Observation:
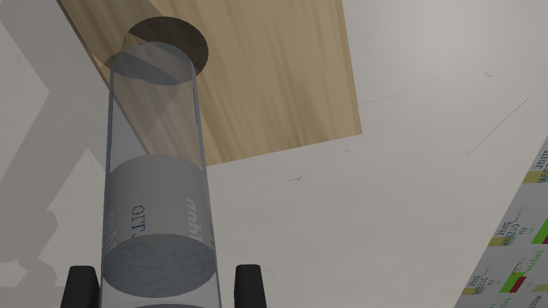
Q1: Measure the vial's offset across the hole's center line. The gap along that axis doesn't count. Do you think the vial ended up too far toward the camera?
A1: No
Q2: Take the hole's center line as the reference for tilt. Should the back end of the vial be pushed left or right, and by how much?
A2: Left, 4°
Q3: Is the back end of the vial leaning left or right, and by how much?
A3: Right, 4°
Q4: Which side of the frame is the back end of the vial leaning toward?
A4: Right
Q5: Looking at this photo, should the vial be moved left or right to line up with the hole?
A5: It should be moved right.
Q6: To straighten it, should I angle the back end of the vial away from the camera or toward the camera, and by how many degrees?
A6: Away from the camera, 3 degrees
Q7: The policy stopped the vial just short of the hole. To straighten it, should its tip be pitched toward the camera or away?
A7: Its tip should be pitched toward the camera.
